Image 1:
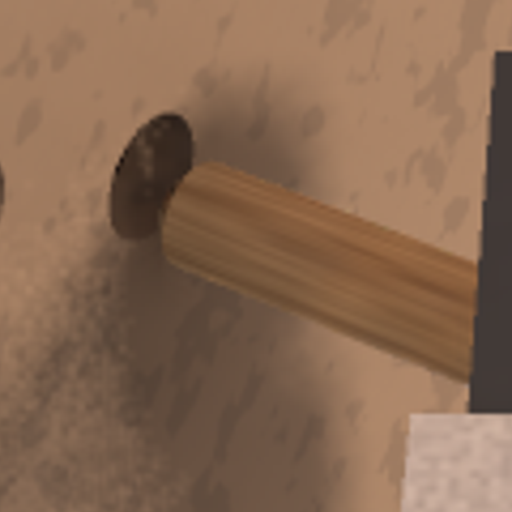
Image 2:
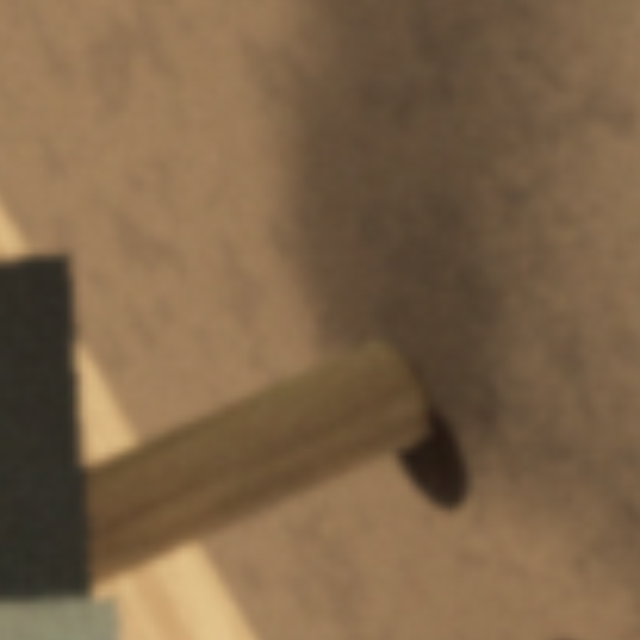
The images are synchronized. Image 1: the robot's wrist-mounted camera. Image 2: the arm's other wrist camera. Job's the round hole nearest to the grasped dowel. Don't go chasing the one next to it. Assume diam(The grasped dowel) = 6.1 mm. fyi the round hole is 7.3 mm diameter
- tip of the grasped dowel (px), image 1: (182, 208)
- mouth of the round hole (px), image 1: (152, 177)
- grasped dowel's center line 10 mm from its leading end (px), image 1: (332, 268)
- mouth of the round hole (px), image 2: (427, 451)
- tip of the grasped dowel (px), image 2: (406, 386)
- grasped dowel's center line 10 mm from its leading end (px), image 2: (258, 452)
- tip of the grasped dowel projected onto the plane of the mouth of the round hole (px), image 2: (408, 385)
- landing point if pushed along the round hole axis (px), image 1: (180, 207)

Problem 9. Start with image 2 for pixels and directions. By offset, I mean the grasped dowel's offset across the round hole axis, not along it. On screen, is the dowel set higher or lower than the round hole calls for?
higher

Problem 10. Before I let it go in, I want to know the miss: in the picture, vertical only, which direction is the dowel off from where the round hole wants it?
Up

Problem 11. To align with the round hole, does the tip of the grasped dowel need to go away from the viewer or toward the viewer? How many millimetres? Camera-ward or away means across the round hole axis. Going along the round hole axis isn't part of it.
1.4 mm away

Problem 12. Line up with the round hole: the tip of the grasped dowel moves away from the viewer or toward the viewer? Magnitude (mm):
1.4 mm away
